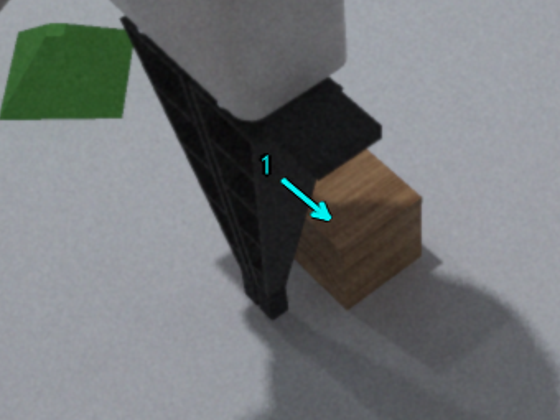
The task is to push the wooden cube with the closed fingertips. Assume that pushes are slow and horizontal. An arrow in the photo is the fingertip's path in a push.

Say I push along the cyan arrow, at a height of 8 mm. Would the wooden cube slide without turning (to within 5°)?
Yes.
